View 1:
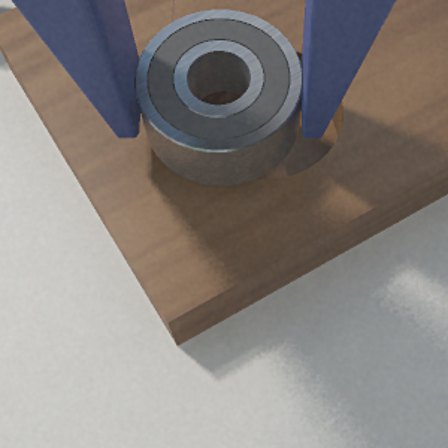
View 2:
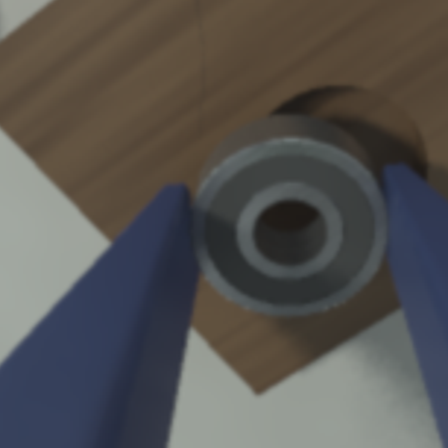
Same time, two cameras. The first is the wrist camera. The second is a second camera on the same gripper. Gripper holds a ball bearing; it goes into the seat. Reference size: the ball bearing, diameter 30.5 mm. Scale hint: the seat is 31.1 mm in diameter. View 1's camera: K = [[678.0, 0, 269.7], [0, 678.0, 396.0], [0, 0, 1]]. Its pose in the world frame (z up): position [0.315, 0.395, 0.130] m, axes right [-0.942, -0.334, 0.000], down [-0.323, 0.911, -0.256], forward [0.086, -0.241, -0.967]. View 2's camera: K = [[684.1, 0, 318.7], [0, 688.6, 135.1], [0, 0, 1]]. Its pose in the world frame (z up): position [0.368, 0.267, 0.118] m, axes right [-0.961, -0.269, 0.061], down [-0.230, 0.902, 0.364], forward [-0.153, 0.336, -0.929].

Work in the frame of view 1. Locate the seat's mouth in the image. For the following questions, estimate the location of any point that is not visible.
x=265, y=110
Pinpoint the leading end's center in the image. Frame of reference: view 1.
x=222, y=116
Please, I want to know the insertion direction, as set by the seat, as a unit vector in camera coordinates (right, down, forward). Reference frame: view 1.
[0.00, 0.26, 0.97]
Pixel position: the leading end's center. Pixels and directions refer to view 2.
x=288, y=201
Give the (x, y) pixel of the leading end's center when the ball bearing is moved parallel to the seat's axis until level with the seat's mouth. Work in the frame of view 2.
x=288, y=194
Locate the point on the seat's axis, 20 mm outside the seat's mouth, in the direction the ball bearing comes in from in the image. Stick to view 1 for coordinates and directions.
x=265, y=33
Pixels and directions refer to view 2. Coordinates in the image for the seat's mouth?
x=337, y=173
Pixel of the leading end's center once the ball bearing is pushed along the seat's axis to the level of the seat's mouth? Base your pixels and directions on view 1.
x=223, y=124
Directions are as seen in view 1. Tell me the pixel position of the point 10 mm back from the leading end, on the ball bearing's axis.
x=219, y=80
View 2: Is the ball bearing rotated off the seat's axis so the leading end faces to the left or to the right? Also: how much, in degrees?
0.0°
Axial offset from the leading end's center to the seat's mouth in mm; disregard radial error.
2.3 mm
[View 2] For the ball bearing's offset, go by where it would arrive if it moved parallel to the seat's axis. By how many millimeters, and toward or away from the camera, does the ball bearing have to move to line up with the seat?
2.8 mm toward the camera.
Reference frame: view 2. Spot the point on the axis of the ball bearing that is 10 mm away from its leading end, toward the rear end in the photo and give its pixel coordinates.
x=290, y=230
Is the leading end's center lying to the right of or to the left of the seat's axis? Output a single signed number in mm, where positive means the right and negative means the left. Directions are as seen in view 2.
-8.5
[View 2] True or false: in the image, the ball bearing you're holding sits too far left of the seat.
True
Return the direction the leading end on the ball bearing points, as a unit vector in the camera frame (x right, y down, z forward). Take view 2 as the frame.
[-0.06, -0.36, 0.93]
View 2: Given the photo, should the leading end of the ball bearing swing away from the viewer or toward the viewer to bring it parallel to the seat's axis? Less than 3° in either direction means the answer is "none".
none
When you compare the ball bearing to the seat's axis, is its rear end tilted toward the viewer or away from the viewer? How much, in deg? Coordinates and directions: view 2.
0.0°
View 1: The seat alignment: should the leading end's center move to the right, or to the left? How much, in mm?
Right, 8.6 mm
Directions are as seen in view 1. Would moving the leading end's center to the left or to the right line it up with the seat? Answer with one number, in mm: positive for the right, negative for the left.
+8.6
